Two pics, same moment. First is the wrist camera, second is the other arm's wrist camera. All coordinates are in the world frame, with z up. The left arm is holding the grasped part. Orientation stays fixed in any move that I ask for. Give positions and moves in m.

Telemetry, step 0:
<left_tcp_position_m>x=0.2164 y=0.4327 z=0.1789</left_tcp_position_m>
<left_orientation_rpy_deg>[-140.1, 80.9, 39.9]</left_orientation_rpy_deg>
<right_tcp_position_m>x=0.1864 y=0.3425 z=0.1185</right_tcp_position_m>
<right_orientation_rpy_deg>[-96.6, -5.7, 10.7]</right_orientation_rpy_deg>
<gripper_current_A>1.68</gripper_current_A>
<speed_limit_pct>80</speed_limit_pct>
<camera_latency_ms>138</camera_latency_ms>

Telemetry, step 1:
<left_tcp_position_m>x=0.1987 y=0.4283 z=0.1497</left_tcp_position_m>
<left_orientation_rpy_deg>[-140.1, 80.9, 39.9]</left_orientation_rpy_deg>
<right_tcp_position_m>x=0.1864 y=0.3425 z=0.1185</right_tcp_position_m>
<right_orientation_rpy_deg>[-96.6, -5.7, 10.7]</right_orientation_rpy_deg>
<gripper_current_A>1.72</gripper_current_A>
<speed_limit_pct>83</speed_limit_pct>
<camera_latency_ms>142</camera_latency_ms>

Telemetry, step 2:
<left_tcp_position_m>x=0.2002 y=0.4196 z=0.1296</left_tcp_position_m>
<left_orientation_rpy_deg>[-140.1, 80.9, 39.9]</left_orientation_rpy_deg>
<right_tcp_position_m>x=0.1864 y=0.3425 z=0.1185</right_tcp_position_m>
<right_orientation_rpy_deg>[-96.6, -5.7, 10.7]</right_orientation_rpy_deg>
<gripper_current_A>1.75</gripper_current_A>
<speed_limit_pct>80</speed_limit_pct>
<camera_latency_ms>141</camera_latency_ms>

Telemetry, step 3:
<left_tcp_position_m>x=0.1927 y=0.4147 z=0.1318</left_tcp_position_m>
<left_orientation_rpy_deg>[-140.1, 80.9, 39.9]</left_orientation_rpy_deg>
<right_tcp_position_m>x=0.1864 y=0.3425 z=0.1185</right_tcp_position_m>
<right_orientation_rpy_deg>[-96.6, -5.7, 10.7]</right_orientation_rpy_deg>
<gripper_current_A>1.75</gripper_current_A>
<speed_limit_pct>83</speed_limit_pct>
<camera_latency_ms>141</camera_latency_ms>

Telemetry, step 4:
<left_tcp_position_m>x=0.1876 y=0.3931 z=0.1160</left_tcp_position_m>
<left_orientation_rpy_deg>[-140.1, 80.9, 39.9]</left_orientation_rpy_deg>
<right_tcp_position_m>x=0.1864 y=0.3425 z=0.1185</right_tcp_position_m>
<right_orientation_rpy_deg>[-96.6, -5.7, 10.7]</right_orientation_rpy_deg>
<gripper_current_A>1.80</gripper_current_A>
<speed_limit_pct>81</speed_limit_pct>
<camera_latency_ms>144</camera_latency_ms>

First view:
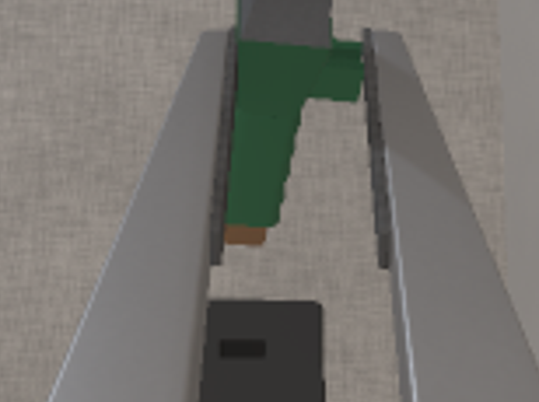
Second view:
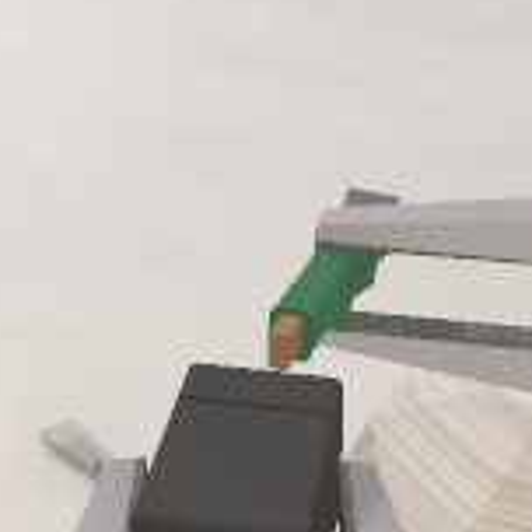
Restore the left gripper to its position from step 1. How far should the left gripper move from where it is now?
x=0.0111 y=0.0352 z=0.0337

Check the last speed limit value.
81%
